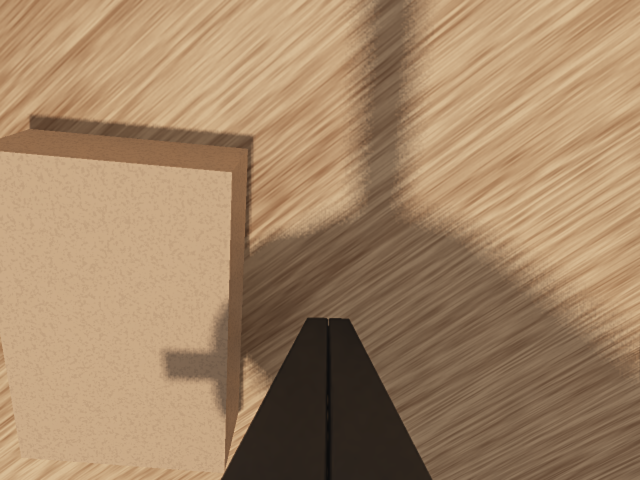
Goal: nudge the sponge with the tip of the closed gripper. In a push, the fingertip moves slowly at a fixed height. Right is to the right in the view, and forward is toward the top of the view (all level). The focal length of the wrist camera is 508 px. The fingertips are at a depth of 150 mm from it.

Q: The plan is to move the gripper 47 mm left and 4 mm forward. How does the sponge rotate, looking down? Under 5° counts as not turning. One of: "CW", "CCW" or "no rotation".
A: no rotation

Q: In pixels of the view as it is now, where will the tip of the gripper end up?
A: (168, 314)

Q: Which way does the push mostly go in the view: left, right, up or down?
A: left

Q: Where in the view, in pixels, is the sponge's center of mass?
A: (131, 308)
